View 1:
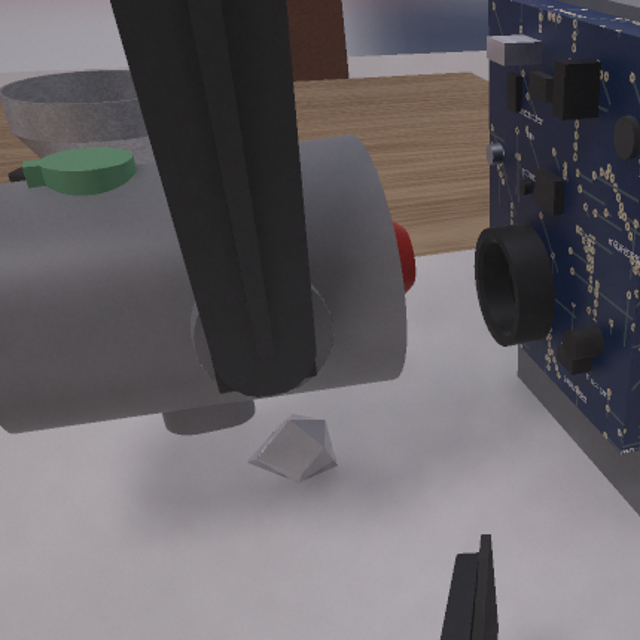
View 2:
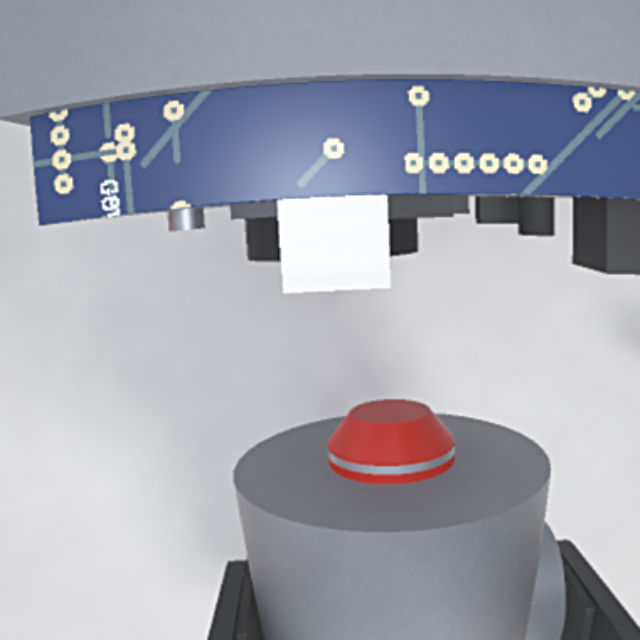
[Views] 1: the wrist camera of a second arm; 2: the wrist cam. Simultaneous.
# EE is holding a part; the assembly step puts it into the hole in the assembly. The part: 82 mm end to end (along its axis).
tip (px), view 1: (406,256)
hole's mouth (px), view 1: (495,288)
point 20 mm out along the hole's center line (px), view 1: (418,300)
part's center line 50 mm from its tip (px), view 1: (164,291)
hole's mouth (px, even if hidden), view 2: (332,253)
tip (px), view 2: (390,410)
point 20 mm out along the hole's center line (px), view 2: (338,366)
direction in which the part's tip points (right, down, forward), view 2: [-0.07, -0.93, -0.37]
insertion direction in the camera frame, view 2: [-0.05, -0.93, -0.37]
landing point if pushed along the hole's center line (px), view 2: (385,258)
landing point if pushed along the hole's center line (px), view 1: (507,242)
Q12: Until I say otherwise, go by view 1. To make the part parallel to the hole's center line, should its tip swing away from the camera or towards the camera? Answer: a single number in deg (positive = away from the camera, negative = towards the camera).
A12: -1
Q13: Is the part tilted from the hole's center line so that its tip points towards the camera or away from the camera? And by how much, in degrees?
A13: away, 1°
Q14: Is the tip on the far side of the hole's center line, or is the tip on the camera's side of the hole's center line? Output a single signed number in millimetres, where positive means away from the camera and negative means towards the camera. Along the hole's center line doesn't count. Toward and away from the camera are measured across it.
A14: -12.6
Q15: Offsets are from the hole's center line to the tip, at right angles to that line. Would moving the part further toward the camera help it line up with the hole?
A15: No
